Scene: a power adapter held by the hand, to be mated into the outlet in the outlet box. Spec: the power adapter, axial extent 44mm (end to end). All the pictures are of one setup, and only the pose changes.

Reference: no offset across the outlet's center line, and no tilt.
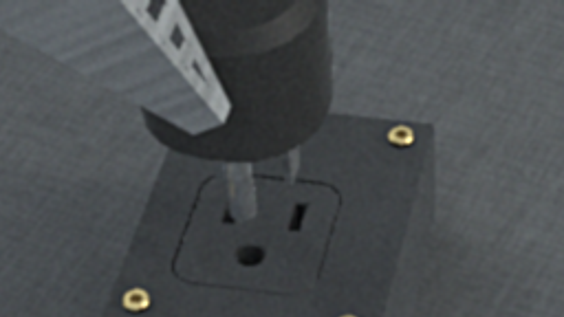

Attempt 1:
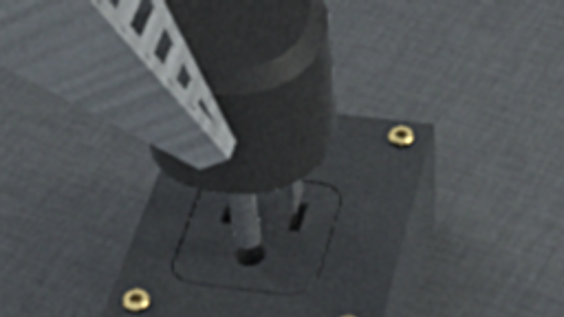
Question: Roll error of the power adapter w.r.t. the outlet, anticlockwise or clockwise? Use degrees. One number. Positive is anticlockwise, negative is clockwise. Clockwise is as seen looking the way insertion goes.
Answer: 0.0
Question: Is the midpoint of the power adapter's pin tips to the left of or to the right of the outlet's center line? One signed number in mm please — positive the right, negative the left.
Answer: 0
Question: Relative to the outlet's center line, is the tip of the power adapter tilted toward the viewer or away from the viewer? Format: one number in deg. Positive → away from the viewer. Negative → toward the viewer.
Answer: 0.3
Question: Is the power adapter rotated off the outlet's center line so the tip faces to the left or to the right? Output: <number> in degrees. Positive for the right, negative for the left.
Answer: 0.1
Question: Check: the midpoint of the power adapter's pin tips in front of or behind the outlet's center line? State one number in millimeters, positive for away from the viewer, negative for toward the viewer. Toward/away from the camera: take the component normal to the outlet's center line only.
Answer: 0
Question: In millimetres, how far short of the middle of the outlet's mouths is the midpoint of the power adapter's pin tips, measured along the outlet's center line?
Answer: 3 mm

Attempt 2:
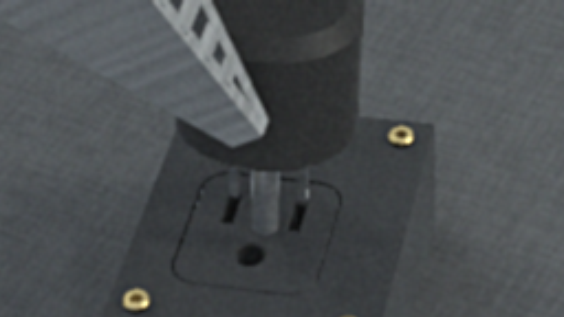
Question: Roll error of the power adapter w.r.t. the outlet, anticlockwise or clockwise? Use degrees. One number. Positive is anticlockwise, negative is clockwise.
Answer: 9.8
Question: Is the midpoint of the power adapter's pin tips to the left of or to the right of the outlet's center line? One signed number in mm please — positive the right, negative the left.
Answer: 2
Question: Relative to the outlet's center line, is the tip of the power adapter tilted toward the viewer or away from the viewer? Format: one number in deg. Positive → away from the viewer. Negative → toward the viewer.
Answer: -3.3
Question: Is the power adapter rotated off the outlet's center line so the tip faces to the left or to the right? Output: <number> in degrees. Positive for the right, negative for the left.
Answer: -6.0
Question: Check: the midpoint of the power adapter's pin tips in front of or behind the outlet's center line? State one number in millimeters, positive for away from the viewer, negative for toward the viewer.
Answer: 2
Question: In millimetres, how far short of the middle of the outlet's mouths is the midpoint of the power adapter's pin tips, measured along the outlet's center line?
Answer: 4 mm

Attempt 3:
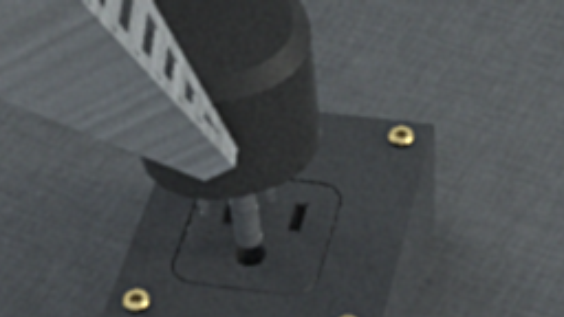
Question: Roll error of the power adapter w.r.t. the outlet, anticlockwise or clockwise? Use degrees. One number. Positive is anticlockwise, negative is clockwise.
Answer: 26.7
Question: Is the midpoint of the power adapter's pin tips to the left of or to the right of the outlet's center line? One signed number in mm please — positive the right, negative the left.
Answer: -2
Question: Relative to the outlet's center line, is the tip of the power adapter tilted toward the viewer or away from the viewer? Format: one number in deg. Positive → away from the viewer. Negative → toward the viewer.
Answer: 2.3
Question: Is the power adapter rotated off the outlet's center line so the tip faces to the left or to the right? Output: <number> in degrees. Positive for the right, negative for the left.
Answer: 0.7
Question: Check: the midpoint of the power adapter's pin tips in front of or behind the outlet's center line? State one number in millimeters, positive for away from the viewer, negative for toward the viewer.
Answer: 1
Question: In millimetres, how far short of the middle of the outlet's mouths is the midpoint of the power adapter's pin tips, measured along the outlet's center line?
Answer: 3 mm
